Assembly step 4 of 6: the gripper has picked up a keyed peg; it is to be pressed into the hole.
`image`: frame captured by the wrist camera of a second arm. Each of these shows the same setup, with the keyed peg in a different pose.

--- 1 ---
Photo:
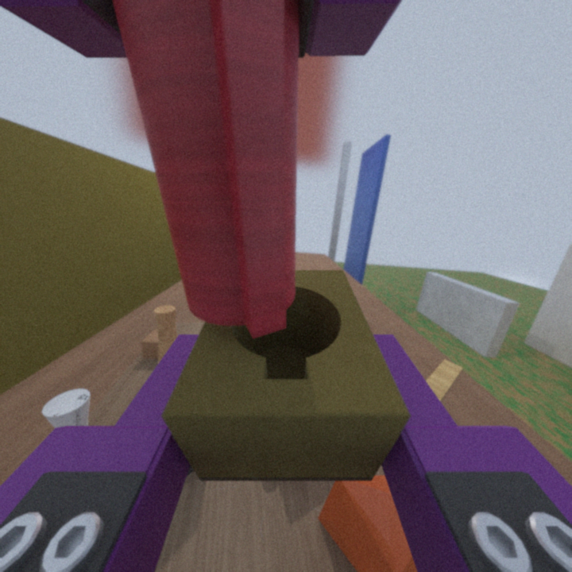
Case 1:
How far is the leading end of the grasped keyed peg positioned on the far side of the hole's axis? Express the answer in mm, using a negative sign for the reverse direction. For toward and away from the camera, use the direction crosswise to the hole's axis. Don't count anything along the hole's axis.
5
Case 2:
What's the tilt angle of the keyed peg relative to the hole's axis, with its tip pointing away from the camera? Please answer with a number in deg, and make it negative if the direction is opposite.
-6.0
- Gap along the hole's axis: 5 mm

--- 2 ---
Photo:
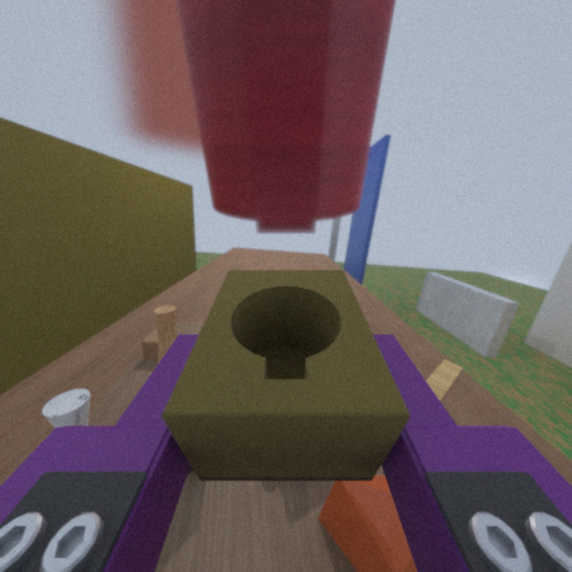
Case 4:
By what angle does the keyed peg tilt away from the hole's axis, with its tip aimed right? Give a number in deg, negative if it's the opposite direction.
0.0
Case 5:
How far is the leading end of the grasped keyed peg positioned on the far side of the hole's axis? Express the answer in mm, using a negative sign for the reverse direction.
0
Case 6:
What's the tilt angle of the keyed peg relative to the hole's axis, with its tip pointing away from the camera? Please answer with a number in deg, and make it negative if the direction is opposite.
0.0
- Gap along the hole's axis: 29 mm

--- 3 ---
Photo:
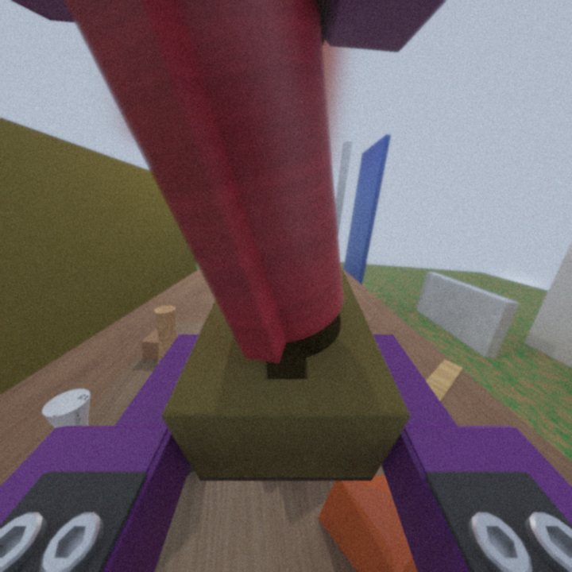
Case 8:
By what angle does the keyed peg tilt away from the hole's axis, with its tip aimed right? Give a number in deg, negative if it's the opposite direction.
12.3
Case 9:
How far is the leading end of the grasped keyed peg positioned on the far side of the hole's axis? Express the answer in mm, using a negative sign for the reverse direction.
0
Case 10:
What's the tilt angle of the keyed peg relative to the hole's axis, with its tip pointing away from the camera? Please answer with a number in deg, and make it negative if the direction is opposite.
1.4
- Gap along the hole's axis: 5 mm

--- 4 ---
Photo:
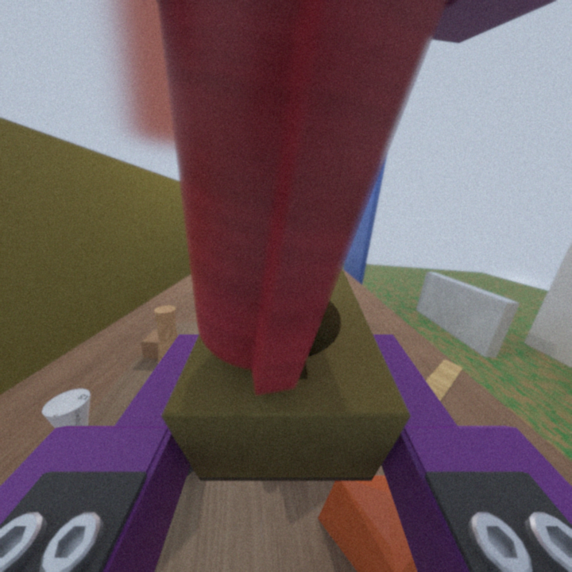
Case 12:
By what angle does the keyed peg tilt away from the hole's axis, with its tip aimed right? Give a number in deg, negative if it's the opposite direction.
-9.2
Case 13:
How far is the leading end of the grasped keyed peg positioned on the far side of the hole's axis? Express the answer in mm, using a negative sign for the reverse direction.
-4
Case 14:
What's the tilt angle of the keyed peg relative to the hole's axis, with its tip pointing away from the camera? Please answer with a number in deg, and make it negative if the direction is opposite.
6.0
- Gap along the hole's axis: 4 mm

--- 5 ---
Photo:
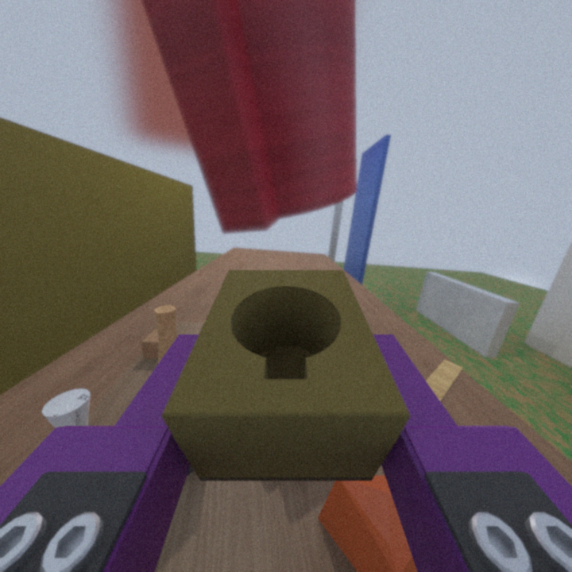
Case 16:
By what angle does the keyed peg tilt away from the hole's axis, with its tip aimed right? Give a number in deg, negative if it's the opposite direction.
10.3
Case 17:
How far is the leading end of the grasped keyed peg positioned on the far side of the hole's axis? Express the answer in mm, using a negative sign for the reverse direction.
2
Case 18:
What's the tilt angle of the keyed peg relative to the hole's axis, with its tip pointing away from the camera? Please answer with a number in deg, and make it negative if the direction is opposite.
-0.5
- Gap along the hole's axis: 29 mm

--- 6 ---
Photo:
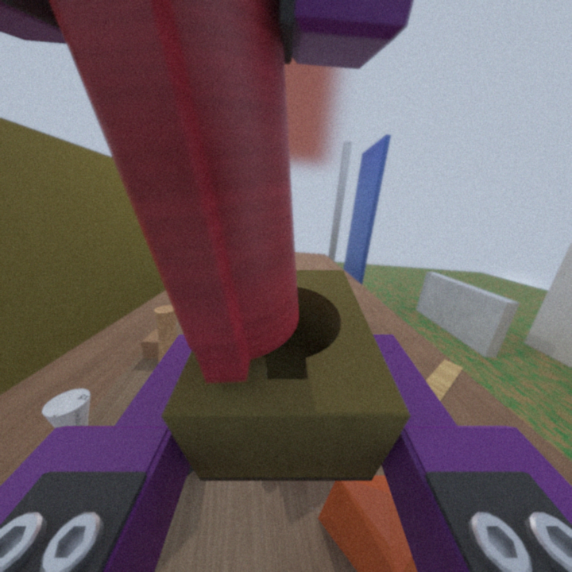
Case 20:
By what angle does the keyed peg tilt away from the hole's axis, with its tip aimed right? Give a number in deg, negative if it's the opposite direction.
3.8
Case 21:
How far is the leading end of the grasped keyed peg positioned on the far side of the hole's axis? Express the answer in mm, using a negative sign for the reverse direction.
-2
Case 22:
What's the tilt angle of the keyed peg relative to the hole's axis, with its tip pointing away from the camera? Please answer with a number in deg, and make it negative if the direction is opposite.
-3.9
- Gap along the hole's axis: 2 mm

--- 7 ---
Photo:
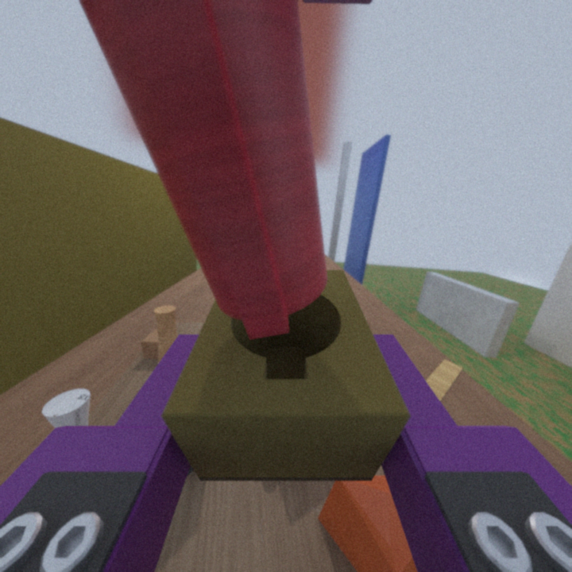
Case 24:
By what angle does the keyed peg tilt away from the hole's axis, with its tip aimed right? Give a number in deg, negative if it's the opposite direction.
11.0
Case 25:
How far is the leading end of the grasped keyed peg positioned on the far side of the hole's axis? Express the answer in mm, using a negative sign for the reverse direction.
2
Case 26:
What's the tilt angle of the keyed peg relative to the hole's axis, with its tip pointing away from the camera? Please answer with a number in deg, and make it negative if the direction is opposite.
-0.8
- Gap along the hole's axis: 9 mm

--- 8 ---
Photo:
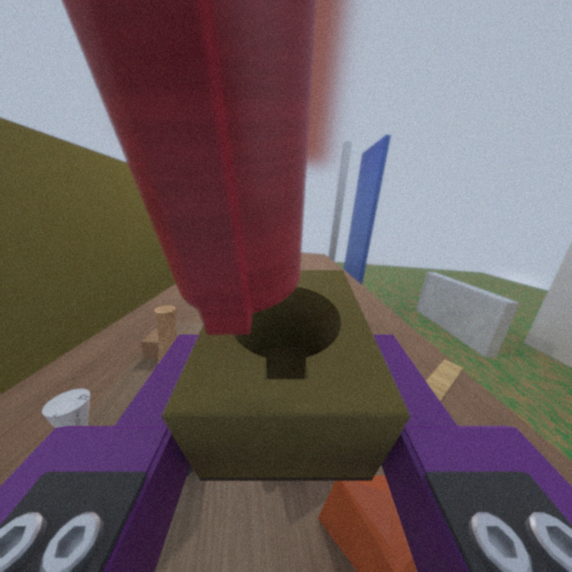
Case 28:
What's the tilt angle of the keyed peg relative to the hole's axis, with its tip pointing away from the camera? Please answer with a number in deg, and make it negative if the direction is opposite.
6.6
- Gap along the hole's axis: 13 mm
